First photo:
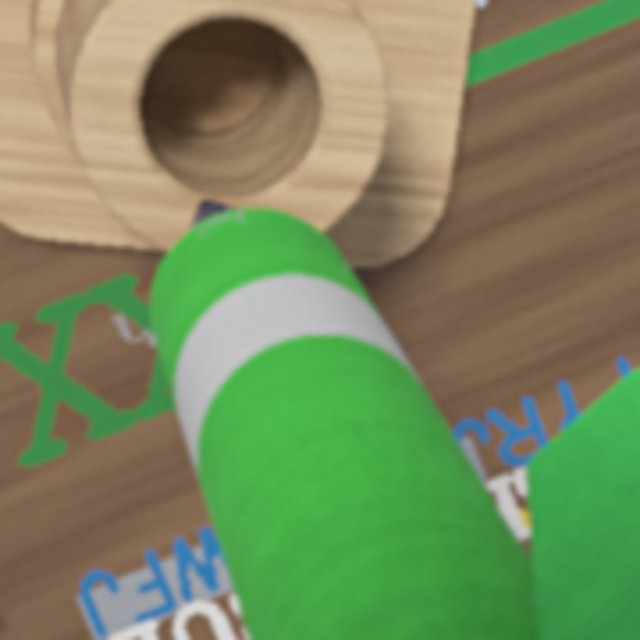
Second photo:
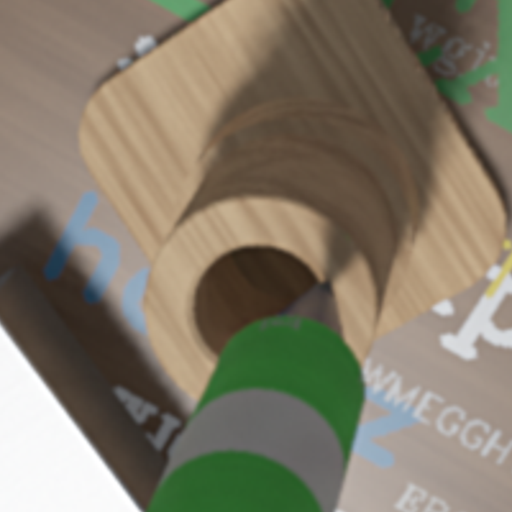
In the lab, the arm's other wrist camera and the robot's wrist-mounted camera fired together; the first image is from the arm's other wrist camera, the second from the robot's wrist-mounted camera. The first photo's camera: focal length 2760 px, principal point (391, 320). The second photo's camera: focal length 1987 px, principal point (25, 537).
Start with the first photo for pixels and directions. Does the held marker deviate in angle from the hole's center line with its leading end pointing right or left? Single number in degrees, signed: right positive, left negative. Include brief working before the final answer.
Leading end at (206, 207)
50 mm back along its center line: (276, 359)
If it were straight, that would be at (274, 361)
The difference has a component of 2.6 px right
At about 13.81 px/mm, that's 2.6 / 13.81 = 0.2 mm
Its rear end leans asin(0.2 / 50) = 0° that way
Final answer: 0
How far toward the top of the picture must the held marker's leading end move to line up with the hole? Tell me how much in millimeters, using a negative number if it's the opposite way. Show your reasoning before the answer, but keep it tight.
Leading end at (206, 207), hole at (232, 109)
Gap along the axis ≈ 1.0 mm
Pushed straight in, it lands at (205, 204)
Its miss has a component of 94.5 px toward the bottom of the picture
Scale that way ≈ 10.98 px/mm
Offset = 94.5 / 10.98 = 8.6 mm
Final answer: 8.6
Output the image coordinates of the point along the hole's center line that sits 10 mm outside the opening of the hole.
(244, 131)
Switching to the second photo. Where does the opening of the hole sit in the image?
(258, 311)
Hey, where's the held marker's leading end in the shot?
(326, 286)
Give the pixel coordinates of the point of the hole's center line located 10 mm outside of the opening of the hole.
(247, 338)
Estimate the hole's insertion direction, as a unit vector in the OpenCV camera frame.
[0.24, -0.41, 0.88]
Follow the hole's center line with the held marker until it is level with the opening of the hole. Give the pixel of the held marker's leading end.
(326, 283)
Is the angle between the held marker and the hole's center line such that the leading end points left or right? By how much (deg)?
0°
